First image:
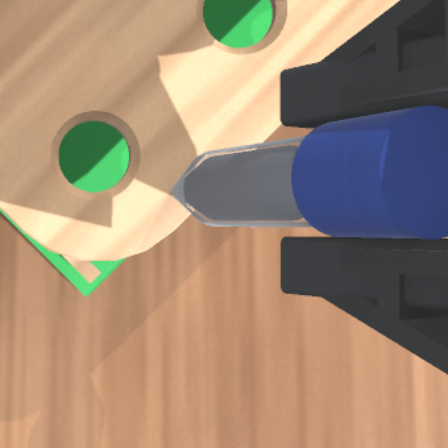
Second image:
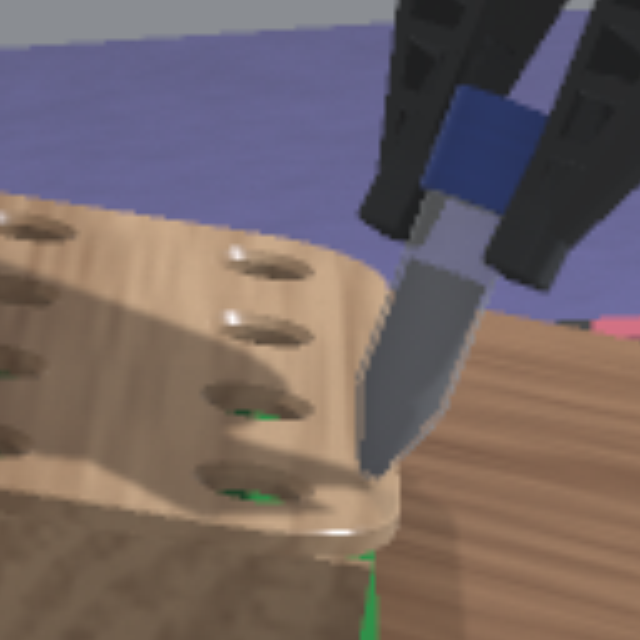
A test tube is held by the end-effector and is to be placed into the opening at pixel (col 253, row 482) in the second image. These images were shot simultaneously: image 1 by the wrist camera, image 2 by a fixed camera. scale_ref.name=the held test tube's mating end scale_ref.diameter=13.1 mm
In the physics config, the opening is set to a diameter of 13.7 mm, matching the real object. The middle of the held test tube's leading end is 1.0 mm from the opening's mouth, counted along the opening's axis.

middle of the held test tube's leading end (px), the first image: (179, 191)
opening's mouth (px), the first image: (95, 155)
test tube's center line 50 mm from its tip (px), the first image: (398, 174)
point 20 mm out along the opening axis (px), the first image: (109, 149)
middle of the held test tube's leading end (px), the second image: (367, 479)
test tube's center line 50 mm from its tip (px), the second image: (499, 138)
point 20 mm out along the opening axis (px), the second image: (277, 342)
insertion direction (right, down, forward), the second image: [-0.14, 0.95, 0.28]
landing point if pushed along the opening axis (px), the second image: (366, 486)
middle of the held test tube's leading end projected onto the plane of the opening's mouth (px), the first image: (178, 191)
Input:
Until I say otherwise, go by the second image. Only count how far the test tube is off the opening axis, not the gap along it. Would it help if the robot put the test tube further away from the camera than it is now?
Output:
No
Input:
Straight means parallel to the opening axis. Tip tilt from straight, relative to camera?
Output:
16° toward the camera.
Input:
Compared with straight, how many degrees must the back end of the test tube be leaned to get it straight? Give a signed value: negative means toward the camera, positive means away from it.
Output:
-16°
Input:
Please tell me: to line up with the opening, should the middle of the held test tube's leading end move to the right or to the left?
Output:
left
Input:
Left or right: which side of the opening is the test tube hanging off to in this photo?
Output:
right
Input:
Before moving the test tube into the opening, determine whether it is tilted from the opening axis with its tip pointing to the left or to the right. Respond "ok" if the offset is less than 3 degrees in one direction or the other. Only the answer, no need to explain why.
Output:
left
